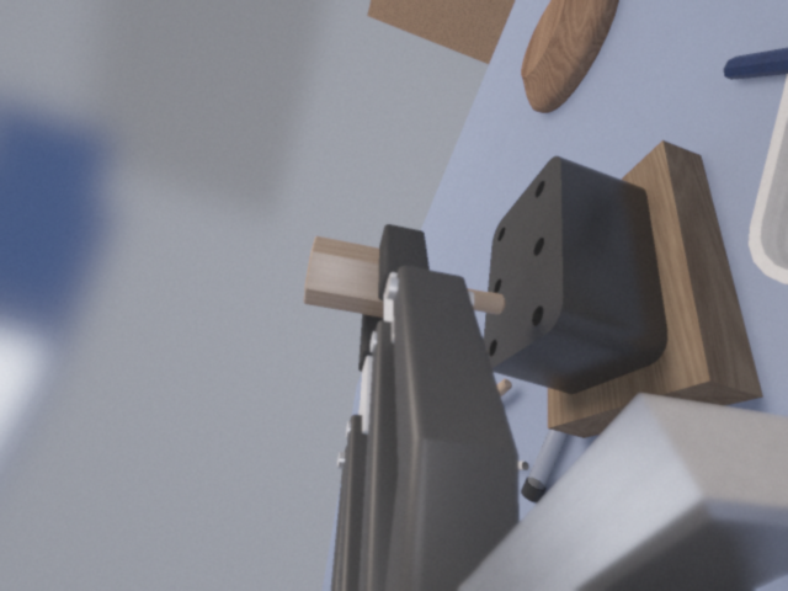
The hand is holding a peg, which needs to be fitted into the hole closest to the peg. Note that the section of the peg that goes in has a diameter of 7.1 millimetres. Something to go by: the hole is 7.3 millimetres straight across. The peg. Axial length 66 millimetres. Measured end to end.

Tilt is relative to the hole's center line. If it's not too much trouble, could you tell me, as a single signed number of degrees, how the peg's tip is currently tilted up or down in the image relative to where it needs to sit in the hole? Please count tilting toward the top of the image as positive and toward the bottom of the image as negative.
+7°
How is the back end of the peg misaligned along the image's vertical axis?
Tilted down
